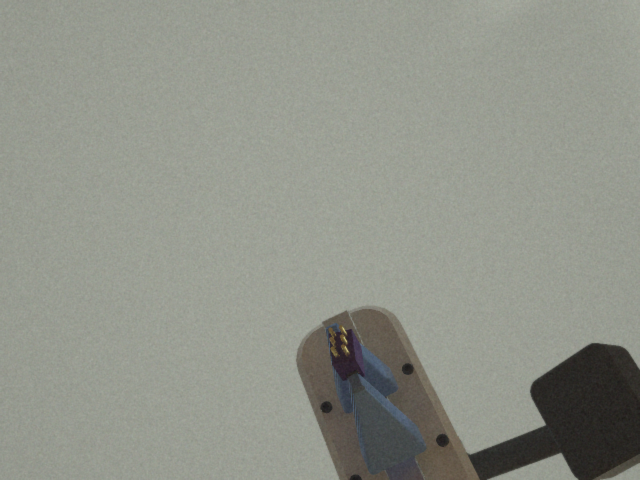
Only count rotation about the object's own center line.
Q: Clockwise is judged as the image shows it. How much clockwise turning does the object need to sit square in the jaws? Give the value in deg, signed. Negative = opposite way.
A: -15.1
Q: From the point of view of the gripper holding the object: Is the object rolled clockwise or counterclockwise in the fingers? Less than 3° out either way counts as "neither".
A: Counterclockwise
